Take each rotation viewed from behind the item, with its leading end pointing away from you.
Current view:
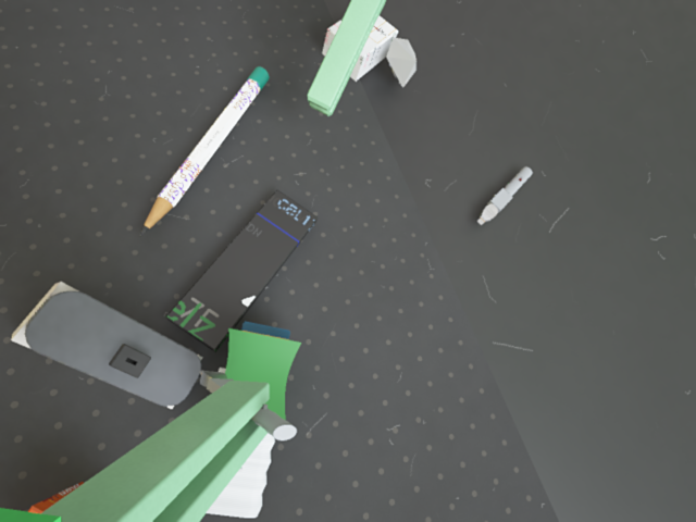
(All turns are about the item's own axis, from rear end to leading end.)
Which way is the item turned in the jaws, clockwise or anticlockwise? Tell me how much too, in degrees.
Clockwise, 13.6°
